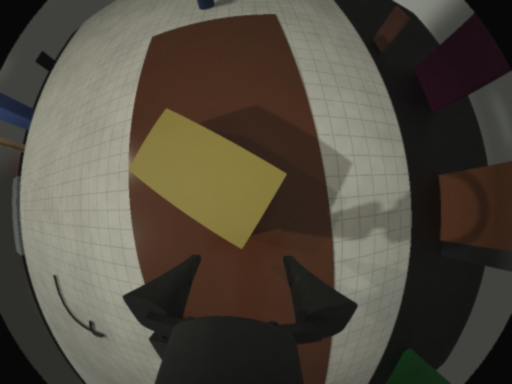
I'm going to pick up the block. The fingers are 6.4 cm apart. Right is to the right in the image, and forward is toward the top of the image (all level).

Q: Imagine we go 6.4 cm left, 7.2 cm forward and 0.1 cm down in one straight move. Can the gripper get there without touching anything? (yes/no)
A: no
